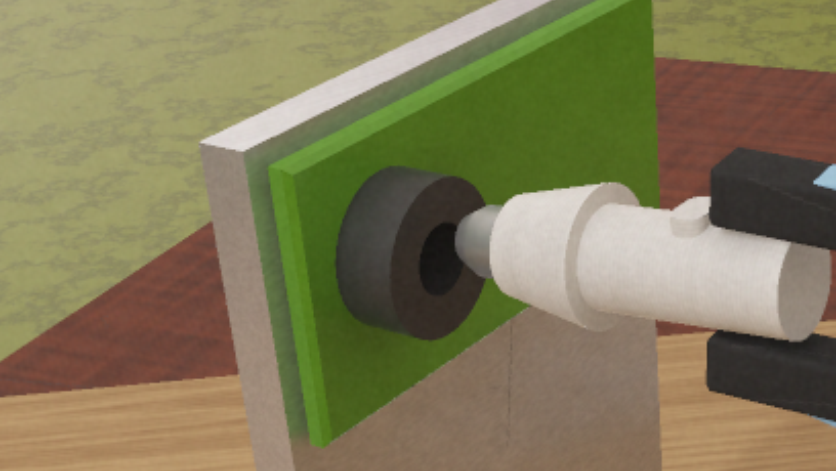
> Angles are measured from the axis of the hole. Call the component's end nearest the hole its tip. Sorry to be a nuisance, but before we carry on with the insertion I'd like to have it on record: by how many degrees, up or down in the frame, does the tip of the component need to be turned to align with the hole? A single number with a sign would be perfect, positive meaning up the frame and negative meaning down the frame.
+4°
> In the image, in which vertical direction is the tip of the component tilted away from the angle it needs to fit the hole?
Down
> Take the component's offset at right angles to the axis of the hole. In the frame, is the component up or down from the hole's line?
It's up from the line in the frame.
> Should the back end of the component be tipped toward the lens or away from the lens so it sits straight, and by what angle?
Away from the lens, 2°
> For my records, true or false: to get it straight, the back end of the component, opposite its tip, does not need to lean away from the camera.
False
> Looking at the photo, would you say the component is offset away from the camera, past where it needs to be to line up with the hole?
No
